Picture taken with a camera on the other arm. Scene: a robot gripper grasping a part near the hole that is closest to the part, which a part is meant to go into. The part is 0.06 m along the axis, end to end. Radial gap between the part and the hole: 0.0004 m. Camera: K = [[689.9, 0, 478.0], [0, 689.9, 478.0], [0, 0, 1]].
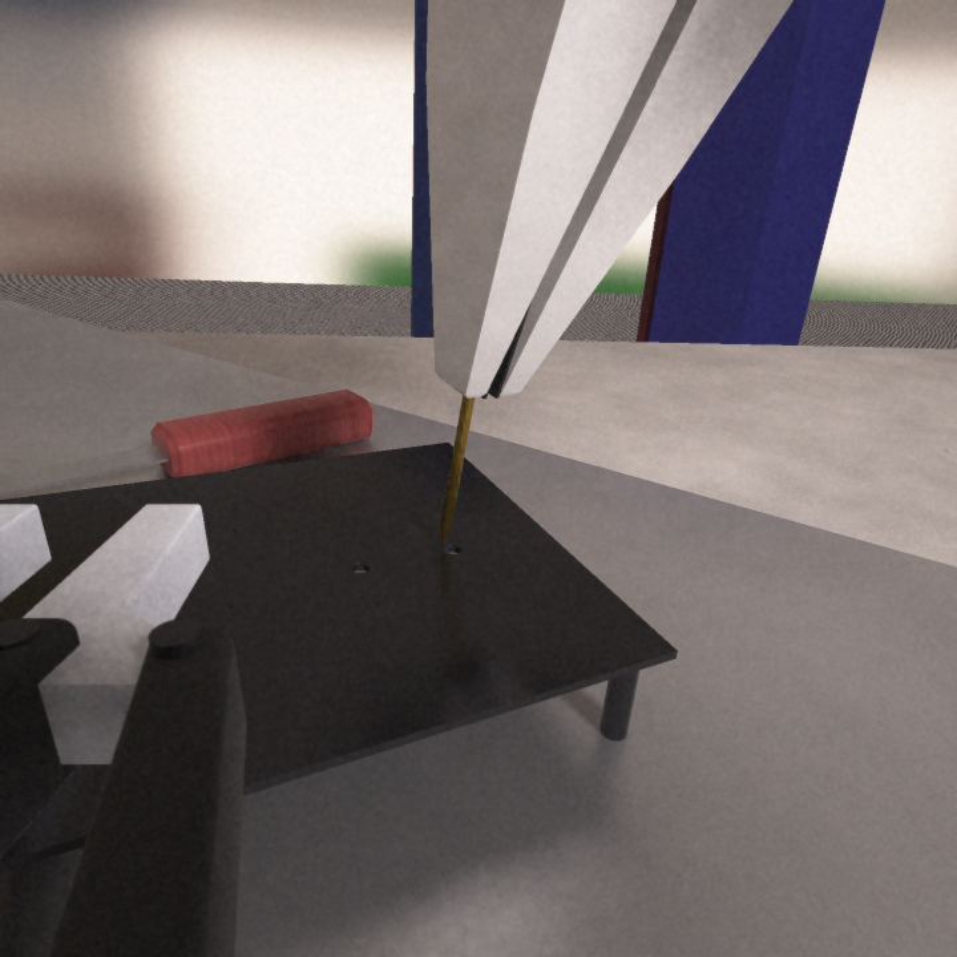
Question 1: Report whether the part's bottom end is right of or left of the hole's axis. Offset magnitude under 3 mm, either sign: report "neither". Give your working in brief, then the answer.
Tip at (442, 543), hole at (452, 549)
Gap along the axis ≈ 0.2 mm
Pushed straight in, it lands at (442, 543)
Its miss has a component of 9.7 px left
Scale that way ≈ 4.94 px/mm
Offset = 9.7 / 4.94 = 2.0 mm
Answer: neither
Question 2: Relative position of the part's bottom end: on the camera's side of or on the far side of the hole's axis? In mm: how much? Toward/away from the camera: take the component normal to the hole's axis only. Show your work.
Tip at (442, 543), hole at (452, 549)
Gap along the axis ≈ 0.2 mm
Pushed straight in, it lands at (442, 543)
Its miss has a component of 4.9 px away from the camera
Scale that way ≈ 2.54 px/mm
Offset = 4.9 / 2.54 = 1.9 mm
Answer: Far side, 1.9 mm
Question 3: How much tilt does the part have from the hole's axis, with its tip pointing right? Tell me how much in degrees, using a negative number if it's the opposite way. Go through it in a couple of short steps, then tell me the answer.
Tip at (442, 543)
20 mm back along its center line: (459, 451)
If it were straight, that would be at (446, 452)
The difference has a component of 12.8 px right
At about 5.2 px/mm, that's 12.8 / 5.2 = 2.5 mm
Its top leans asin(2.5 / 20) = 7° that way, so its tip points left
Answer: -7
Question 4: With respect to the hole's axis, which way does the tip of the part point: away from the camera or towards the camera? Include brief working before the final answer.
If it were straight, the part would be seen about 59° from end-on
It's seen about 64° from end-on
Its top leans 64 - 59 = 5° away from the camera, so its tip points towards the camera
Answer: Towards
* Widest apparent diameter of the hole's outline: 16 px
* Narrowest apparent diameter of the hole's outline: 8 px
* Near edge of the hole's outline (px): (452, 553)
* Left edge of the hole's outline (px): (444, 548)
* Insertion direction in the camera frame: [-0.05, 0.90, 0.42]
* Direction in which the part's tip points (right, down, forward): [-0.18, 0.92, 0.35]
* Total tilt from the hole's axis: 8 deg
